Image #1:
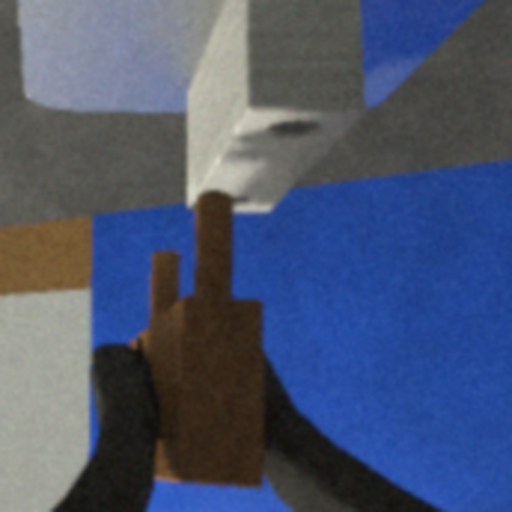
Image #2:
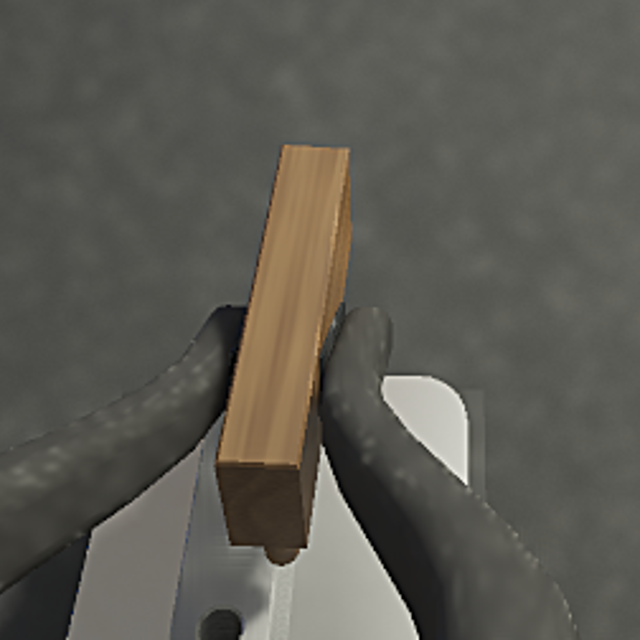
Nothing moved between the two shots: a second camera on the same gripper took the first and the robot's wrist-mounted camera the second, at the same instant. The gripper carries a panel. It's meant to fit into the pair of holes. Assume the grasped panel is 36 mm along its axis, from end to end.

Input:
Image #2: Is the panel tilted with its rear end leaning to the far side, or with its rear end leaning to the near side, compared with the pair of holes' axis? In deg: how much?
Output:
2° to the near side

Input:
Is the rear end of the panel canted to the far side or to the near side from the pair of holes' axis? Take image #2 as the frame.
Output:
near side
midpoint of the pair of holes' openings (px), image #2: [238, 501]
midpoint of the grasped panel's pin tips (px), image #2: [302, 428]
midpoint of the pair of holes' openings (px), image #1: [261, 170]
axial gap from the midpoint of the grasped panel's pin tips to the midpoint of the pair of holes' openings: 0.0066 m
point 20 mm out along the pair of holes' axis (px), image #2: [221, 431]
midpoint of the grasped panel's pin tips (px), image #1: [187, 226]
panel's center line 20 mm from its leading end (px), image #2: [295, 356]
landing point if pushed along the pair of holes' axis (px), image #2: [305, 450]
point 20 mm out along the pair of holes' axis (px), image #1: [264, 311]

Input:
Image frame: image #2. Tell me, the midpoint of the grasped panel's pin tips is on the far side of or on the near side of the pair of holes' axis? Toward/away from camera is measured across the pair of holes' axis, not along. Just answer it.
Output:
far side

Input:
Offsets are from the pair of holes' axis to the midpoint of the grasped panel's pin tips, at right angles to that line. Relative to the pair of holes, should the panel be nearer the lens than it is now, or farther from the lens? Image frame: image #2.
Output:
Nearer
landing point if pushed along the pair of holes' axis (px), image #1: [187, 183]

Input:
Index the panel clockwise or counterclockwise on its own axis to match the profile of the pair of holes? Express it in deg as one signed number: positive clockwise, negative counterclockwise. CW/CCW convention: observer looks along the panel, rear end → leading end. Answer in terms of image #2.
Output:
-3

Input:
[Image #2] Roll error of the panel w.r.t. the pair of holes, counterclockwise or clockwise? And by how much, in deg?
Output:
3° clockwise

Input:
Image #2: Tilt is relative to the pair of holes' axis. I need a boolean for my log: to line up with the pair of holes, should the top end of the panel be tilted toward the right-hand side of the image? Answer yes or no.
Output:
no

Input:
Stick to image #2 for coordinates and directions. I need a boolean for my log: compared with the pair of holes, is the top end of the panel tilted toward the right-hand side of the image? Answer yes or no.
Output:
yes
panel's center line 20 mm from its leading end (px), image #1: [184, 361]

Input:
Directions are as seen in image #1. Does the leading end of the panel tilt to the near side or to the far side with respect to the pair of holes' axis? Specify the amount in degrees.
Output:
1° to the far side

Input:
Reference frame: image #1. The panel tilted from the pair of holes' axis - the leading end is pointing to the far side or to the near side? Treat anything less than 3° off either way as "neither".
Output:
neither
